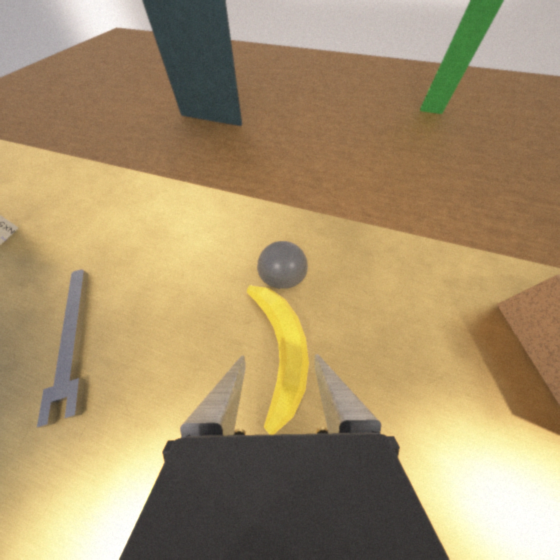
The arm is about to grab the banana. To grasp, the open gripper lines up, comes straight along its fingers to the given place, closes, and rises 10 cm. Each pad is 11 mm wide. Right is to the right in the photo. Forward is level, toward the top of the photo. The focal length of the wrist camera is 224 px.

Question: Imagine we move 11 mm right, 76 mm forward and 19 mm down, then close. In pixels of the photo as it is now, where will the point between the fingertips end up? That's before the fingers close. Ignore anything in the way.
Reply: (291, 283)

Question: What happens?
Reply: The fingers miss it, and close on air.

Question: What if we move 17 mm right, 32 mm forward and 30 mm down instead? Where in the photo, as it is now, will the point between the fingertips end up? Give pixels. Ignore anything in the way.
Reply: (298, 331)

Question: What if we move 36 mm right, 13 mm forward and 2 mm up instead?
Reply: (327, 342)

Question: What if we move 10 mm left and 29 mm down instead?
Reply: (267, 367)

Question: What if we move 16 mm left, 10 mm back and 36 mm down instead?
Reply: (260, 380)

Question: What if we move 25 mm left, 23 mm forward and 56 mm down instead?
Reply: (255, 347)

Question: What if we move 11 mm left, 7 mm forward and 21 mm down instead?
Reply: (266, 357)

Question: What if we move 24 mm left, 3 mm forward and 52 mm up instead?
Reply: (234, 338)
